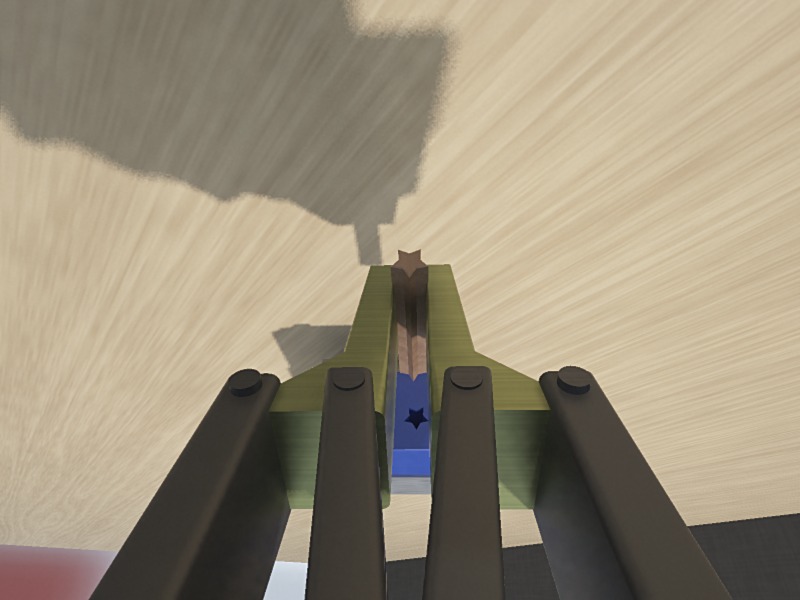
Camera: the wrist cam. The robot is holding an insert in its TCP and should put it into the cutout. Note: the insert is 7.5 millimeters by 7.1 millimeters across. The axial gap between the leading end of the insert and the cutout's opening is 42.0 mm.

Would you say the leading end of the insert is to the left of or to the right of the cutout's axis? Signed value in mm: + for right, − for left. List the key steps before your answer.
Leading end at (413, 368), cutout at (416, 417)
Gap along the axis ≈ 42.0 mm
Pushed straight in, it lands at (415, 419)
Its miss has a component of 1.1 px left
Scale that way ≈ 2.84 px/mm
Offset = 1.1 / 2.84 = 0.4 mm
Final answer: -0.4

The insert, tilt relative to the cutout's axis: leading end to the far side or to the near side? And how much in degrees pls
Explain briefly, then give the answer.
If it were straight, the insert would be seen about 25° from end-on
It's seen about 26° from end-on
Its back end leans 26 - 25 = 1° to the far side, so its leading end points to the near side
Final answer: 1° to the near side

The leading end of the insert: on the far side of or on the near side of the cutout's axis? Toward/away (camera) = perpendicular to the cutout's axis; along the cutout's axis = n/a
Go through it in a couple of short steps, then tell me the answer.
Leading end at (413, 368), cutout at (416, 417)
Gap along the axis ≈ 42.0 mm
Pushed straight in, it lands at (415, 419)
Its miss has a component of 1.8 px to the near side
Scale that way ≈ 2.76 px/mm
Offset = 1.8 / 2.76 = 0.7 mm
Final answer: near side
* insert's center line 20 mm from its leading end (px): (412, 333)
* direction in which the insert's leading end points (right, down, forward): [0.04, 0.55, 0.83]
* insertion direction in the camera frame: [0.04, 0.54, 0.84]
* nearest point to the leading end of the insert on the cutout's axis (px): (414, 366)
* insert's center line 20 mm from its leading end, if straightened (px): (412, 334)
